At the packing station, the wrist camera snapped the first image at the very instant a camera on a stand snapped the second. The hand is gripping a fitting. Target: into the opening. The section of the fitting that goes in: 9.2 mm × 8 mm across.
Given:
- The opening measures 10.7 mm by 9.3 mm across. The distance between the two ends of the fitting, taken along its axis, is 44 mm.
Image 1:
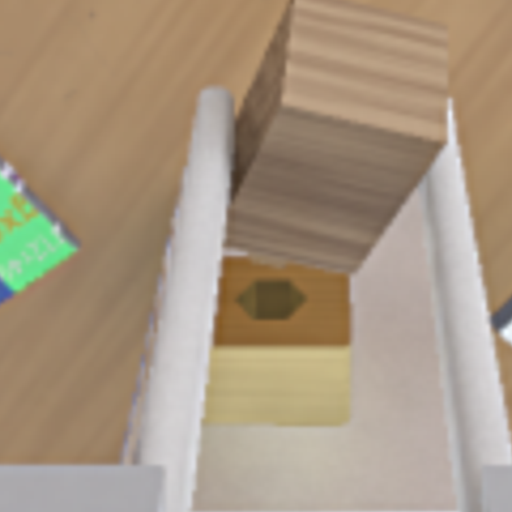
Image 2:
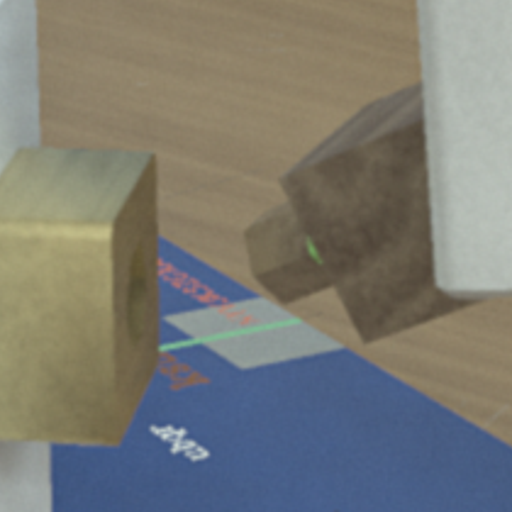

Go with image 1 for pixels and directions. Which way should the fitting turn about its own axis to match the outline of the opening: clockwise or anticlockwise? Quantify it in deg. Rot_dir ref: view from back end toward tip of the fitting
0°
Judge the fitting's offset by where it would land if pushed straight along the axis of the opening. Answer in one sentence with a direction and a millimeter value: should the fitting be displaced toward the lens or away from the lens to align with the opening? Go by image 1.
It should be displaced 4 mm away from the lens.
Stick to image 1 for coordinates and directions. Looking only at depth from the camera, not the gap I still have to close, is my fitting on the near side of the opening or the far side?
It's on the near side.
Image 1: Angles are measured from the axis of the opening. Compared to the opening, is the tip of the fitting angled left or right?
Left.
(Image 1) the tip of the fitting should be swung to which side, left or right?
right
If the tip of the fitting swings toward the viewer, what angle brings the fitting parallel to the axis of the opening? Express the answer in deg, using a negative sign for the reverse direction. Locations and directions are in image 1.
+30
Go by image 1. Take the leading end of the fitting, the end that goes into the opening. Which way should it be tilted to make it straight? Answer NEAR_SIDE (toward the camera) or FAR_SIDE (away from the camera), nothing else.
NEAR_SIDE
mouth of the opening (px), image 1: (271, 298)
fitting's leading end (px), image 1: (269, 239)
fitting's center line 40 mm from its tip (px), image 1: (357, 82)
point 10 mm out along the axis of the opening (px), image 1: (270, 239)
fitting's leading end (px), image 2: (272, 258)
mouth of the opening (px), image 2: (136, 296)
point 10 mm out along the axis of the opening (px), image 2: (243, 300)
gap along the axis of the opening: 13 mm
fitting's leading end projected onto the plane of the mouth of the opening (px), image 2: (135, 252)
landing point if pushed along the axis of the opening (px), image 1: (270, 317)
